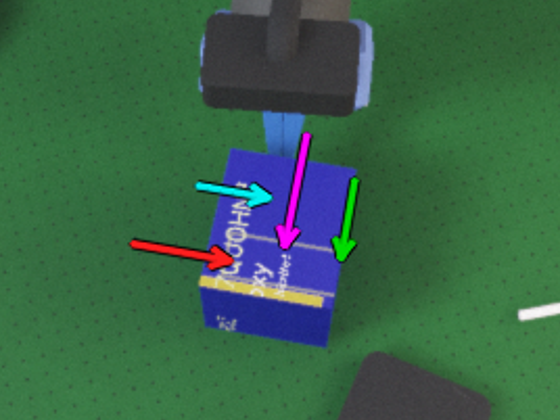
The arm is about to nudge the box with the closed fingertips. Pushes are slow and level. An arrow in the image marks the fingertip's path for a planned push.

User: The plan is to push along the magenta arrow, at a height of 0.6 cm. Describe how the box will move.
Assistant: It slides along with almost no turn.
